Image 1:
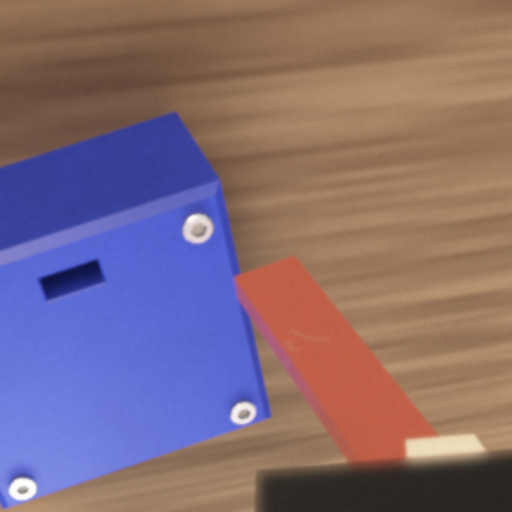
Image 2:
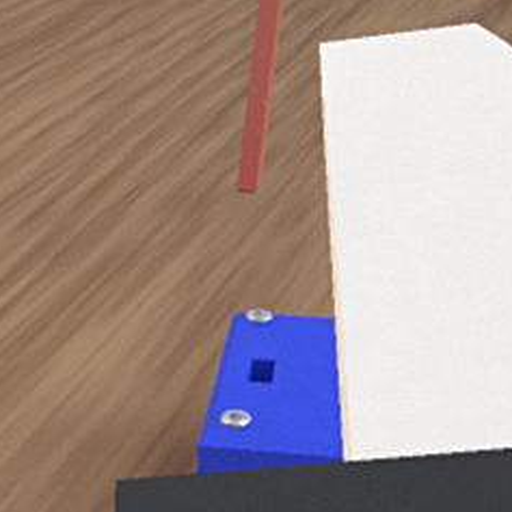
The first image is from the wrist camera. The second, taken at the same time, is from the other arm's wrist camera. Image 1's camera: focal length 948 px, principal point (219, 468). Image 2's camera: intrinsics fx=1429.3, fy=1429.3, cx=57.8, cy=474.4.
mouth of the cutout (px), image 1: (72, 280)
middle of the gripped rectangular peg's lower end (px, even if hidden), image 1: (264, 274)
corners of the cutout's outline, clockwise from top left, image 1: (38, 279), (97, 259), (105, 282), (47, 301)
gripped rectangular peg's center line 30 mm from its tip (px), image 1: (362, 408)
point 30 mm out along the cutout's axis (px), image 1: (106, 389)
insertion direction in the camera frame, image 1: [-0.26, -0.63, 0.73]
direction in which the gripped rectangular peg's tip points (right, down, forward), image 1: [-0.34, -0.65, 0.68]
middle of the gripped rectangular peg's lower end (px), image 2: (248, 187)
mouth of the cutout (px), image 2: (261, 370)
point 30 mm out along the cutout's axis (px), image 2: (270, 207)
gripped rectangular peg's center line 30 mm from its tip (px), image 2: (269, 19)
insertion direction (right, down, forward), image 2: [0.02, 0.87, 0.50]
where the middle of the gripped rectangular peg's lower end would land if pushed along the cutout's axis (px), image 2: (242, 311)
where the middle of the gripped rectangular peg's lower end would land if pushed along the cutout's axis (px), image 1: (216, 197)
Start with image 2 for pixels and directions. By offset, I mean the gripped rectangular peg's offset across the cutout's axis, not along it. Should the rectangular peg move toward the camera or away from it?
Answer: toward
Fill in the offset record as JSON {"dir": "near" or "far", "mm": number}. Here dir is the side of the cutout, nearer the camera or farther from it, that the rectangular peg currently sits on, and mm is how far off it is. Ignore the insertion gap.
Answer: {"dir": "far", "mm": 26}
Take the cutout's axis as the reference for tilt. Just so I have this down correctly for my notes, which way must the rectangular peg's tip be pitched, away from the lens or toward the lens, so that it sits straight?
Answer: Away
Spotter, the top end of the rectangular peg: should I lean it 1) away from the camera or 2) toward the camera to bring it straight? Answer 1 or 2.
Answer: 2
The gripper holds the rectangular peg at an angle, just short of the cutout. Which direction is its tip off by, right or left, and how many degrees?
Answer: Left, 4.0 degrees
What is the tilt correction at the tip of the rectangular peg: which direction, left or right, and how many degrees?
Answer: Right, 4.0°
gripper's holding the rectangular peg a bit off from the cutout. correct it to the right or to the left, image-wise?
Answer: to the right
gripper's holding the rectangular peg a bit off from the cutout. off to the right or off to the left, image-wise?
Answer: to the left
